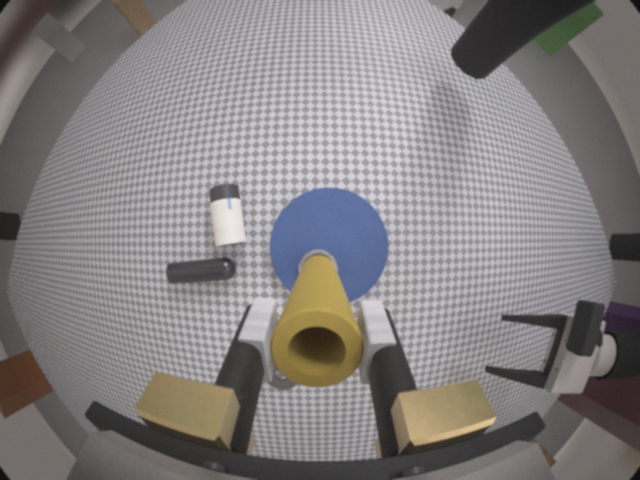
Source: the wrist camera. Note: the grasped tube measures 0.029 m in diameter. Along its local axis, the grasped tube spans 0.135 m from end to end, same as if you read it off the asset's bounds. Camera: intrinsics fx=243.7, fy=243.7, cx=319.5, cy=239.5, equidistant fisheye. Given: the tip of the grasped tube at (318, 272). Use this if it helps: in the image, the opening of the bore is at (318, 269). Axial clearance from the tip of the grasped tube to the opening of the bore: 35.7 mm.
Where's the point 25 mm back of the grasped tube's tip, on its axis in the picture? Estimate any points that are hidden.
(318, 278)
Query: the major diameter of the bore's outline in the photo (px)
32 px
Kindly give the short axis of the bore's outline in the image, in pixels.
32 px
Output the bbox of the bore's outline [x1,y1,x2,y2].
[302, 253, 334, 284]
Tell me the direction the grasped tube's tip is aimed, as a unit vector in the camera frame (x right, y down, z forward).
[0.00, -0.05, 1.00]
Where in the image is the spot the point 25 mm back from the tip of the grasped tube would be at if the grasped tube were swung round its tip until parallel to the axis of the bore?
(319, 276)
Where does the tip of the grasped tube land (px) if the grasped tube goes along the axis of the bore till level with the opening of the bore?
(318, 267)
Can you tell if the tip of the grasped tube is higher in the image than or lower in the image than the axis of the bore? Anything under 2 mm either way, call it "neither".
neither
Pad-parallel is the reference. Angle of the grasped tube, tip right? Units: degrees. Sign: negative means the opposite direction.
0
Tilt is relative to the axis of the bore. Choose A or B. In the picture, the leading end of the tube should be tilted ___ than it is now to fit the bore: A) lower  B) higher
A
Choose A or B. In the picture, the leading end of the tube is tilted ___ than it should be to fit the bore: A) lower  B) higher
B
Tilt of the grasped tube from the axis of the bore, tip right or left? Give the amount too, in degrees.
Right, 1°
